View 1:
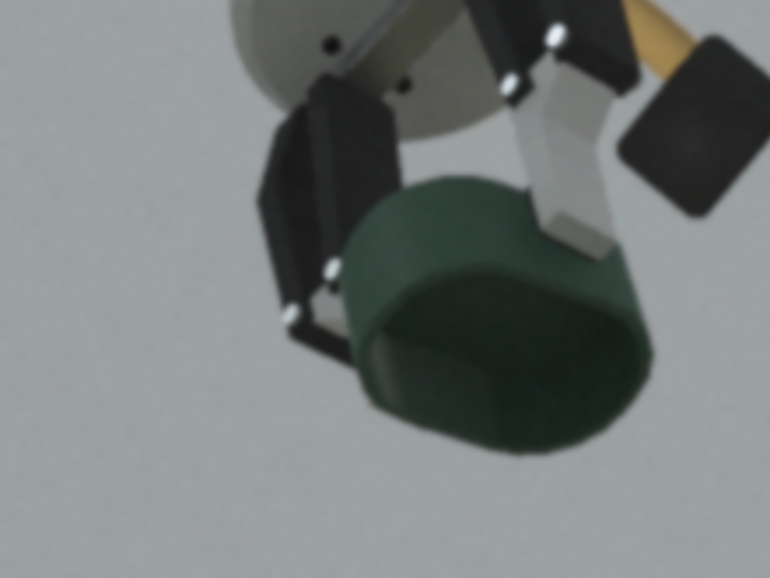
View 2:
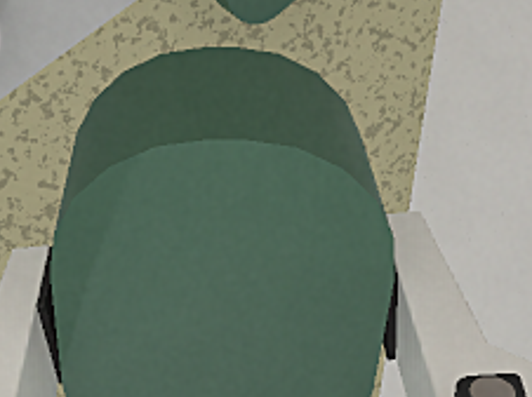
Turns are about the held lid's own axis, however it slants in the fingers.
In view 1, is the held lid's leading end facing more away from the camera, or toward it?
Toward
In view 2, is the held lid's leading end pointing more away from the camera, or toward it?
Away
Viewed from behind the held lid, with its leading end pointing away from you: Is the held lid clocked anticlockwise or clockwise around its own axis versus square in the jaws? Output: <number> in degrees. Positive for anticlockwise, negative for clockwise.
-7
